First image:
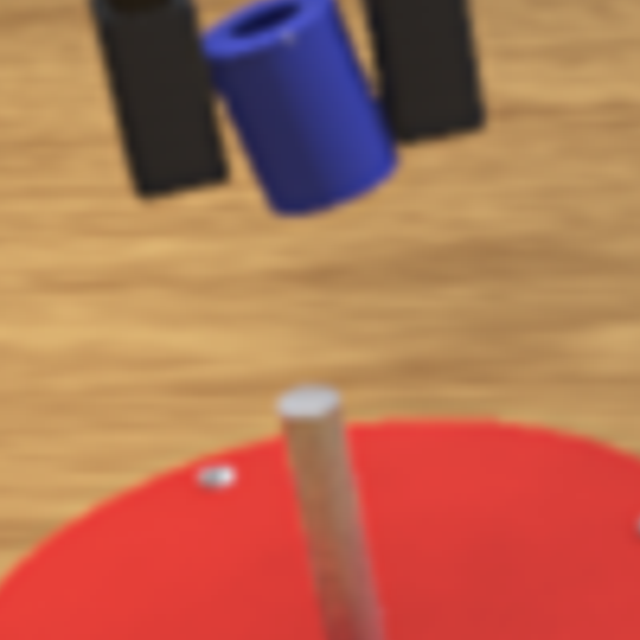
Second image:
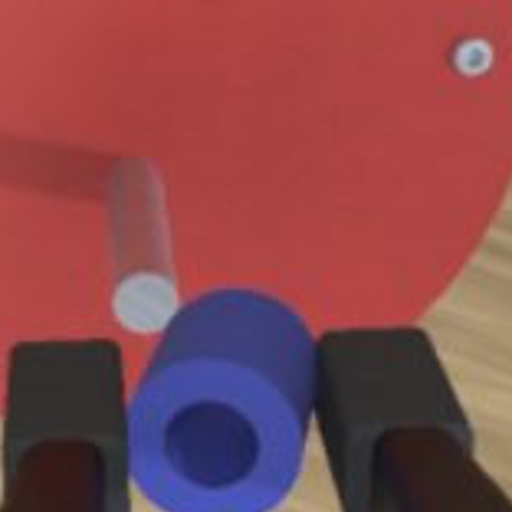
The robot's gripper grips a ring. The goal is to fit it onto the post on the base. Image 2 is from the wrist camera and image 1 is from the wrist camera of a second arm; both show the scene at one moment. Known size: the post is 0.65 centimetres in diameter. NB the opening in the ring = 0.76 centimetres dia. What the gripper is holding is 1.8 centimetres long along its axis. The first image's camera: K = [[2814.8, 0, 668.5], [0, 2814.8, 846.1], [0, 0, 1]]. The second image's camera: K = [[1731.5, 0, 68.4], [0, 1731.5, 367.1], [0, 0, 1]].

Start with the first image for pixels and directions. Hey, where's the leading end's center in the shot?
[335, 183]
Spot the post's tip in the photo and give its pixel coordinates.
[308, 401]
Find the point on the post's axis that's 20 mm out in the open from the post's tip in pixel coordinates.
[273, 226]
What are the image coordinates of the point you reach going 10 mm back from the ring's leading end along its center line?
[296, 93]
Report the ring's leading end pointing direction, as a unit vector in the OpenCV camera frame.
[0.32, 0.77, 0.56]
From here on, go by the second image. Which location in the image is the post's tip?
[145, 303]
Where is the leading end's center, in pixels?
[237, 364]
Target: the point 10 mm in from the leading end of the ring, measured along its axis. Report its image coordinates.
[223, 407]
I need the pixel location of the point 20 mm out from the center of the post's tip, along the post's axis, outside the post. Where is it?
[155, 395]
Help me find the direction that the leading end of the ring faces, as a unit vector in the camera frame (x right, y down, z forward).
[0.21, -0.36, 0.91]
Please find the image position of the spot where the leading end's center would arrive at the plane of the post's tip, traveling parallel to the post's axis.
[218, 268]
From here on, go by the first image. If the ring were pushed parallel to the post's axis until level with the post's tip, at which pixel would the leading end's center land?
[369, 371]
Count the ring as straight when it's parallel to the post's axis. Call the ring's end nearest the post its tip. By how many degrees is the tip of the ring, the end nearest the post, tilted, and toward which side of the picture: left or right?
13° to the right
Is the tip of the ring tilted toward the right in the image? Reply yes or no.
yes
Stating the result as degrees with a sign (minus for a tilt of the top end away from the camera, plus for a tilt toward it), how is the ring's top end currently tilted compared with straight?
-4°
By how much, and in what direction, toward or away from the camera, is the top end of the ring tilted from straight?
4° away from the camera
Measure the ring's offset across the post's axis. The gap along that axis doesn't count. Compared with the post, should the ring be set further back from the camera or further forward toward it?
Further forward
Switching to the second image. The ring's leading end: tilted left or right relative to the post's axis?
right
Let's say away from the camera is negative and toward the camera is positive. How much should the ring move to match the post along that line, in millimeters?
-2.6 mm
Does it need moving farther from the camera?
Yes.
